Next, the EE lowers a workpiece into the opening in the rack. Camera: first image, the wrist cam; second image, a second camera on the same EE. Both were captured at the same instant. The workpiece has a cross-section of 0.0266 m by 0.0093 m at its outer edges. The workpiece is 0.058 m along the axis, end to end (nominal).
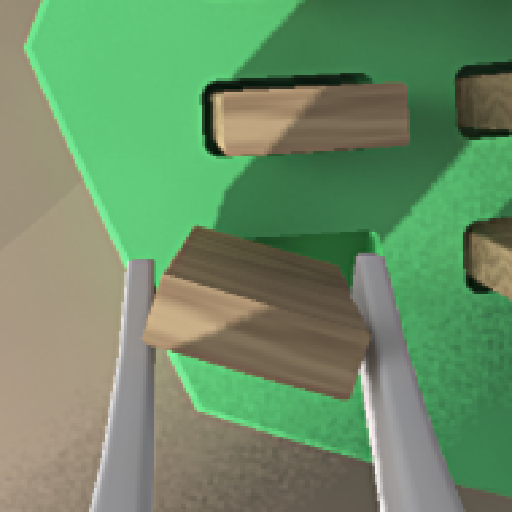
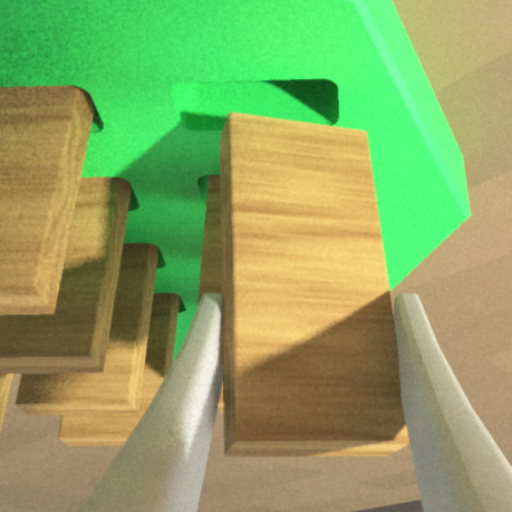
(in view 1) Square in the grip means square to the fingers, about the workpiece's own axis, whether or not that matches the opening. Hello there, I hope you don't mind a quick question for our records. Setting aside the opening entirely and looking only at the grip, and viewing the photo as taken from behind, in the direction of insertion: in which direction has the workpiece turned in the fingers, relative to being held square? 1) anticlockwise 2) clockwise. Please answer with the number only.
2
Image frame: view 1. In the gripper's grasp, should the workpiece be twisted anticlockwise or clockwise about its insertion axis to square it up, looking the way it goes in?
Anticlockwise
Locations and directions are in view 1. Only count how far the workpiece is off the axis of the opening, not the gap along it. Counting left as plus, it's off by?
7 mm
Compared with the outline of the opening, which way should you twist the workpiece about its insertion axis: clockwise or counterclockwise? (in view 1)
Twist it counterclockwise.
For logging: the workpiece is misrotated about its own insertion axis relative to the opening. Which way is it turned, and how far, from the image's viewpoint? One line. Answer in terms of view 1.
clockwise 19 degrees
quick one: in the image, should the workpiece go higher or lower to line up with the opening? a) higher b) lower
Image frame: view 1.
b
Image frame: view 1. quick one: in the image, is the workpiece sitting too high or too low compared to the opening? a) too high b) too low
a
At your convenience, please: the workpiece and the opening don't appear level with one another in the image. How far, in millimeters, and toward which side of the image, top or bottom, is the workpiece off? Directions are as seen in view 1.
Toward the top, 2 mm
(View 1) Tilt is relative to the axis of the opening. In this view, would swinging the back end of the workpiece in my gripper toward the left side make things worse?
Yes
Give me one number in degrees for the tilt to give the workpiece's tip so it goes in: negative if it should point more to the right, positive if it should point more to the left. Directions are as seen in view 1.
+4°
